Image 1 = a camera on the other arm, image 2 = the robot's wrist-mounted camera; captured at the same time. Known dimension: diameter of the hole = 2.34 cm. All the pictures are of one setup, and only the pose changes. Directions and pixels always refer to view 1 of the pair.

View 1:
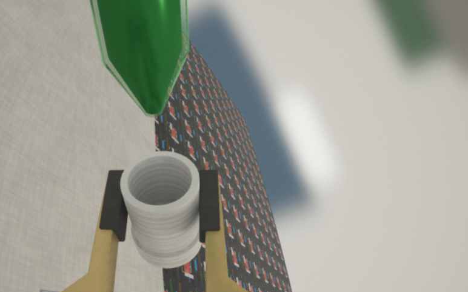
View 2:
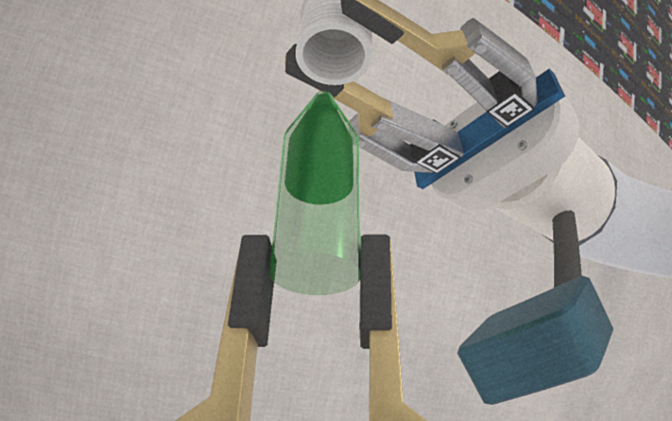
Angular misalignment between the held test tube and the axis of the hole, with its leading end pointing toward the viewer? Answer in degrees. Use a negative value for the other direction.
-2

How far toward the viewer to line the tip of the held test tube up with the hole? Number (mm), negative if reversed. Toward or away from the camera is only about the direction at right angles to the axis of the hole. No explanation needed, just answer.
2.7

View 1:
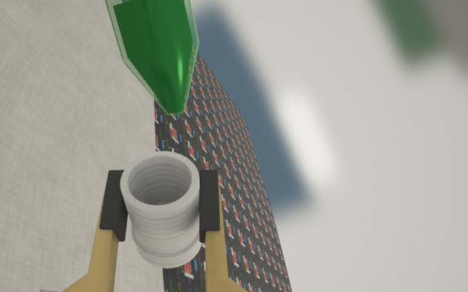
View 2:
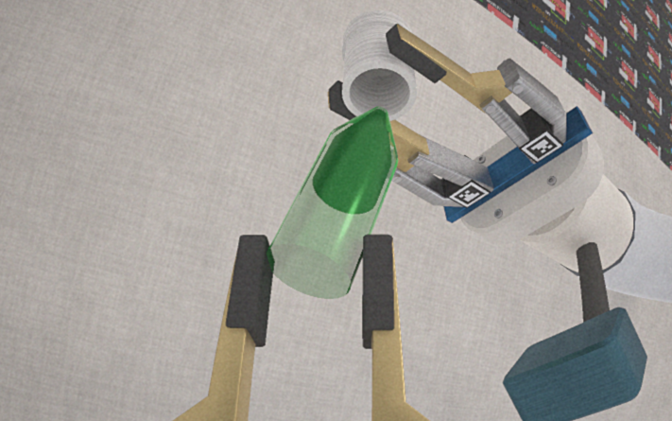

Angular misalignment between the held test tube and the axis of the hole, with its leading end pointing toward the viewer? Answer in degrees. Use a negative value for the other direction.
14

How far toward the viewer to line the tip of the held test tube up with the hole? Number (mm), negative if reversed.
5.5

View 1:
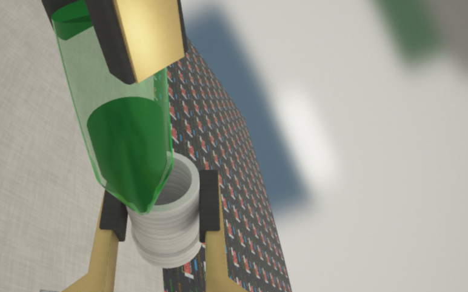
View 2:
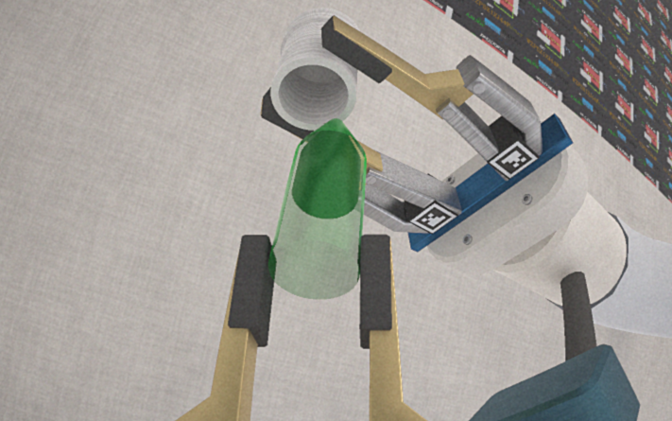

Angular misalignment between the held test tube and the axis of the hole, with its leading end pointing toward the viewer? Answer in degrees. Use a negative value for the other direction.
2

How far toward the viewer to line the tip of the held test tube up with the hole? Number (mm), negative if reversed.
-11.7

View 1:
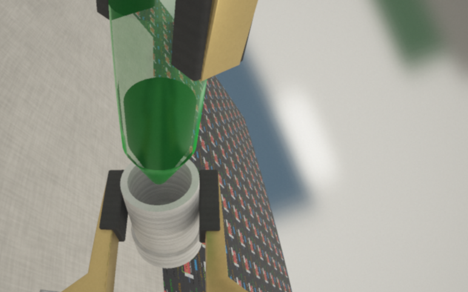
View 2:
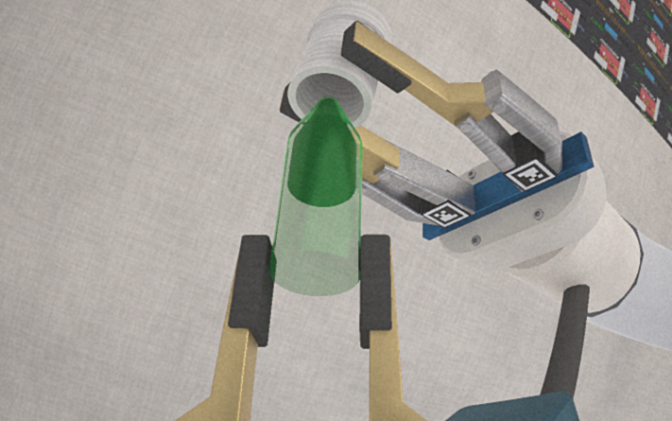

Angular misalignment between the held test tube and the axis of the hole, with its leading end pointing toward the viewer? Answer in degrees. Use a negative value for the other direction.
-8

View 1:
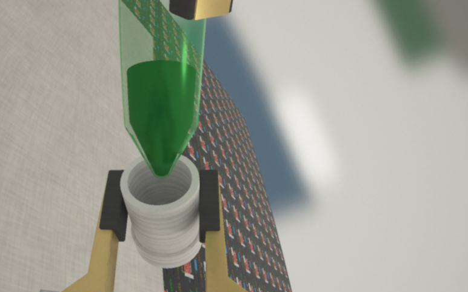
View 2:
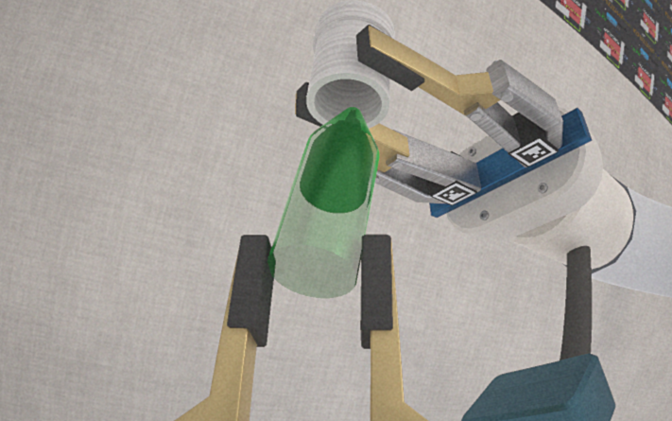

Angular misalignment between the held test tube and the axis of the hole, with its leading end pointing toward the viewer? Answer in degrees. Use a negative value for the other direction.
9

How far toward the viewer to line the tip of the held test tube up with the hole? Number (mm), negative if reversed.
-1.8

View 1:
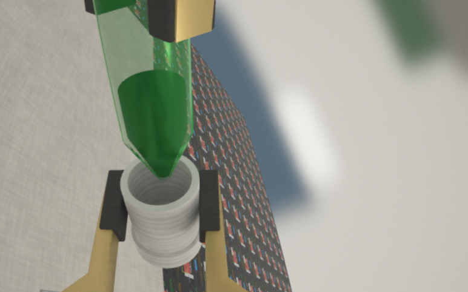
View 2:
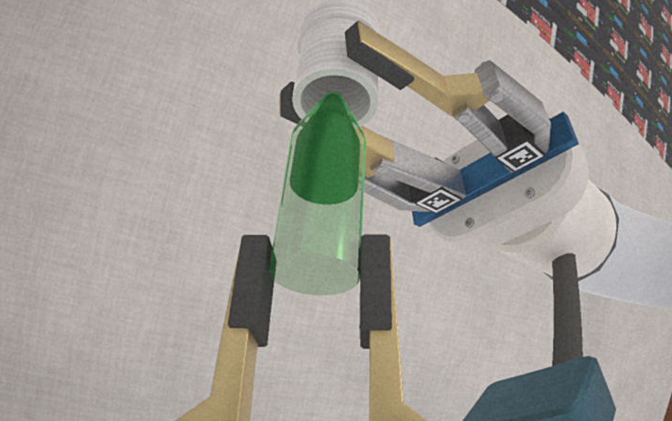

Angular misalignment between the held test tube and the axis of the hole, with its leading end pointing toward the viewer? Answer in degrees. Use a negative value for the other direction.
1

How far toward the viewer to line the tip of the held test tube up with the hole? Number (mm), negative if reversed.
1.7
